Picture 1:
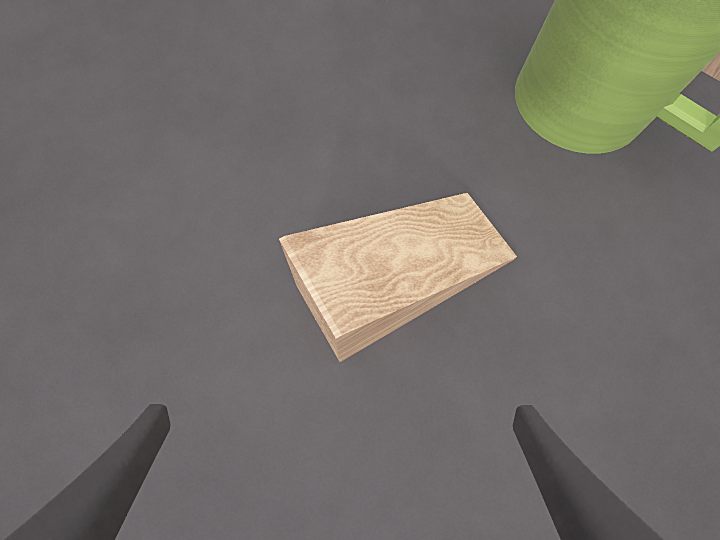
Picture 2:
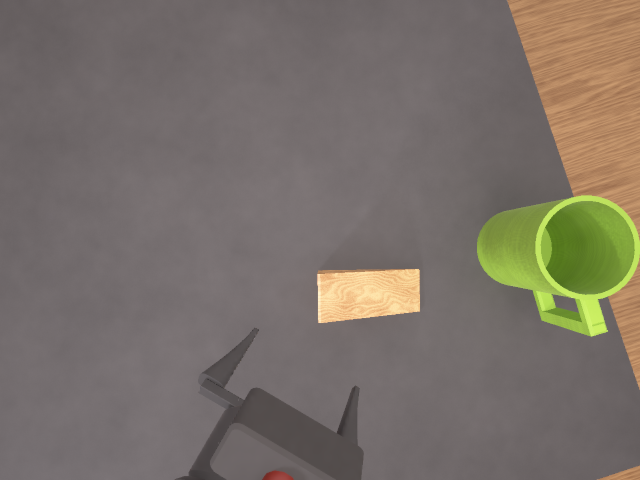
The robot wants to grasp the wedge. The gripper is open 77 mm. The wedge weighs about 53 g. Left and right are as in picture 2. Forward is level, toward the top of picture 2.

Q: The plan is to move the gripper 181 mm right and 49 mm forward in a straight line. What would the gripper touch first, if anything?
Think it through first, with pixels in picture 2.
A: Path of the gripper's tip: (305, 359) to (563, 289)
Height above the table: 72 mm to 72 mm
After 163 mm, a finger hits the mug at (586, 326).
Answer: The mug
